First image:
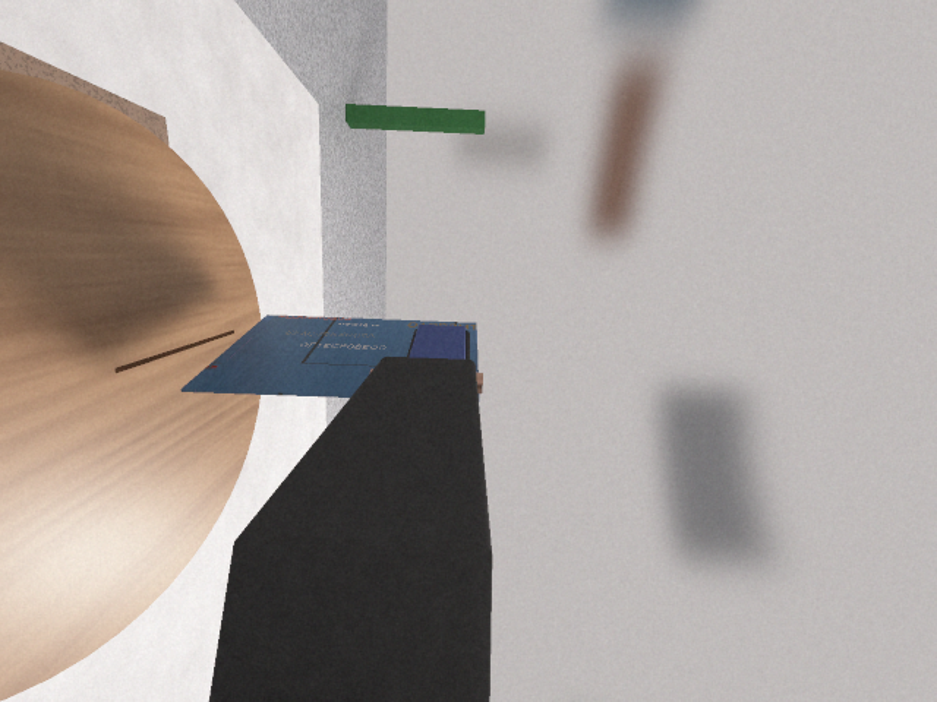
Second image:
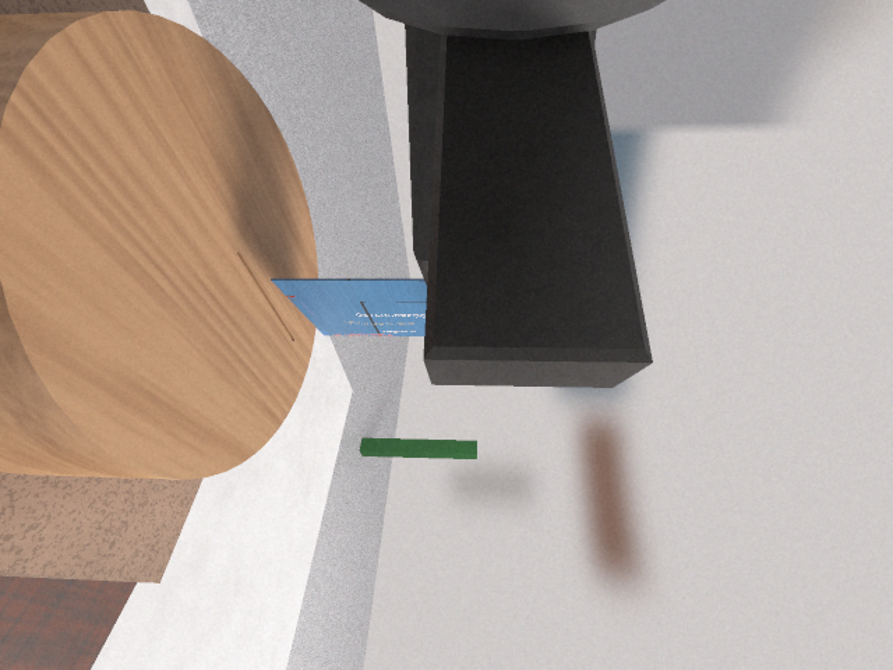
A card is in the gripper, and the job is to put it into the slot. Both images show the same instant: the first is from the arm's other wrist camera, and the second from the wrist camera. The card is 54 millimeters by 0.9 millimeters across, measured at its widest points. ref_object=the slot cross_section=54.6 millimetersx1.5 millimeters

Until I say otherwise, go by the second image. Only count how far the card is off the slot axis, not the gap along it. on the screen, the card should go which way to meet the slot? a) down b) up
b
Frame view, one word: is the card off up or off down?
down
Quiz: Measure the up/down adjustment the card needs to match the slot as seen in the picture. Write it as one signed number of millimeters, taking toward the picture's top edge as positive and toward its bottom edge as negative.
+3.6 mm
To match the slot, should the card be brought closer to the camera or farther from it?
Closer
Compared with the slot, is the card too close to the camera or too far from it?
Too far
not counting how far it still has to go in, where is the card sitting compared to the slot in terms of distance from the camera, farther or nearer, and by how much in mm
farther, 3.5 mm
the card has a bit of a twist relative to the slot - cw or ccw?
ccw
